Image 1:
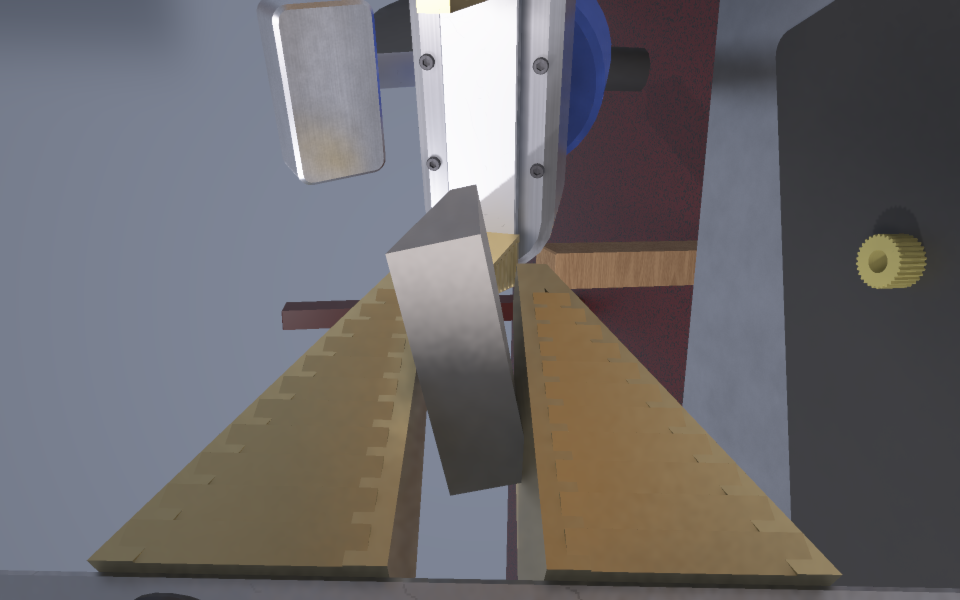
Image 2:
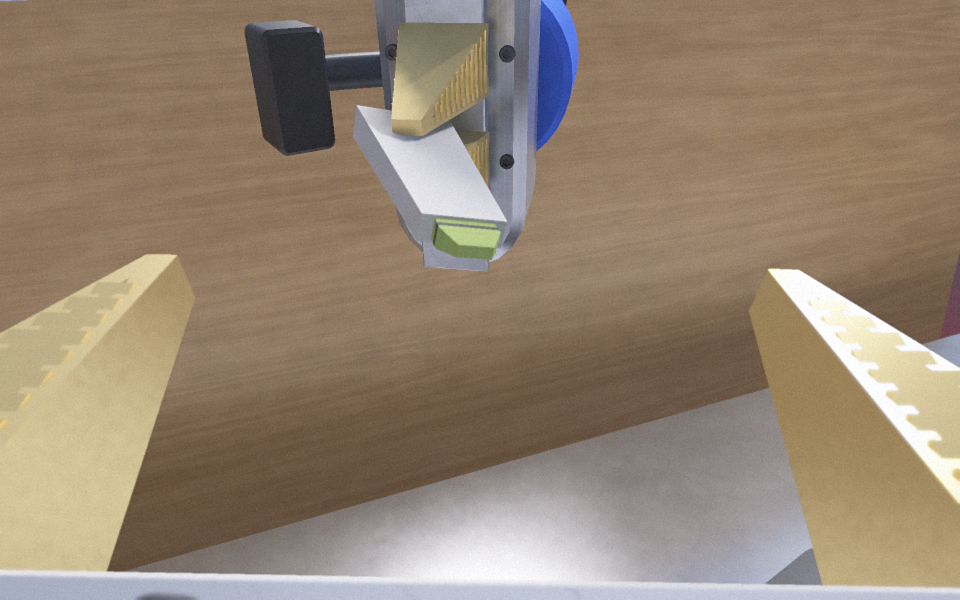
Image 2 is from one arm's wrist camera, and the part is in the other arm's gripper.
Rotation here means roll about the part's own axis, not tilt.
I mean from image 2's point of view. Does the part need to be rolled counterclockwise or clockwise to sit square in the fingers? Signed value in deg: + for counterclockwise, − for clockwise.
13
